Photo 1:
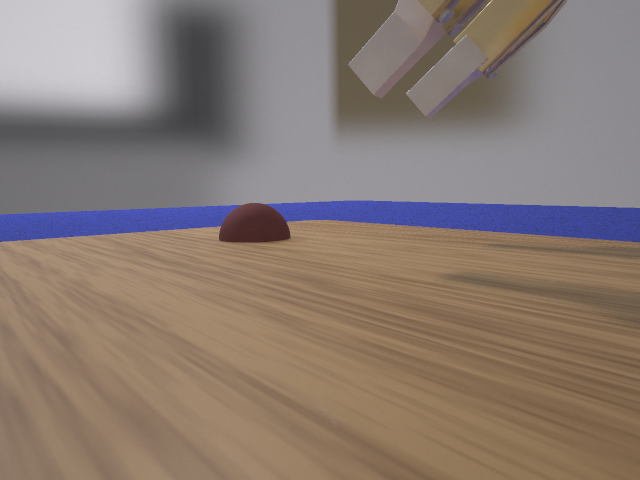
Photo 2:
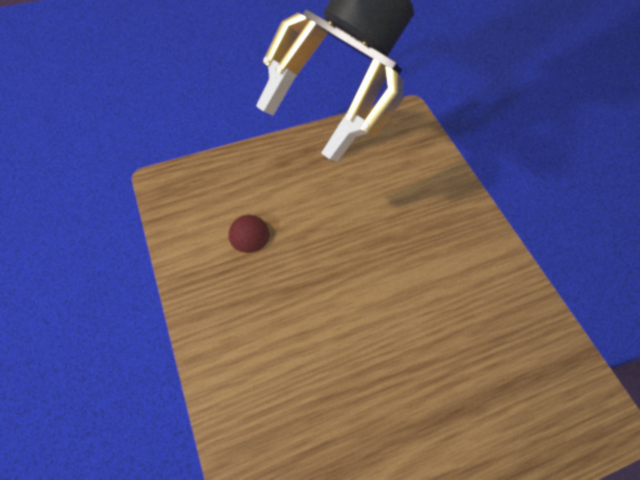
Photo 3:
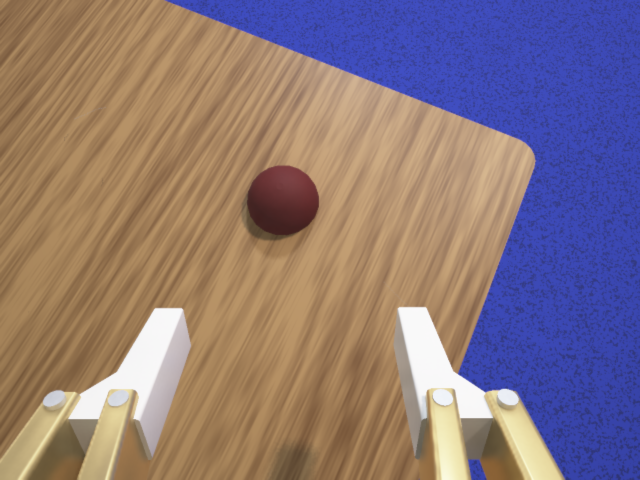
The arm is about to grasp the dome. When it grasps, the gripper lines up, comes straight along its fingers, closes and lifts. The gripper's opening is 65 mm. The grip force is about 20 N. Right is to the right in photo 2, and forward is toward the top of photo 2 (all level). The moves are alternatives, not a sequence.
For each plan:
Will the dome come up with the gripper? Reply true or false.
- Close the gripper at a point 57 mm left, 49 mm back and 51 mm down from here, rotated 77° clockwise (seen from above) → false
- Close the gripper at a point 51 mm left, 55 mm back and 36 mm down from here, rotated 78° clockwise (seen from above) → false
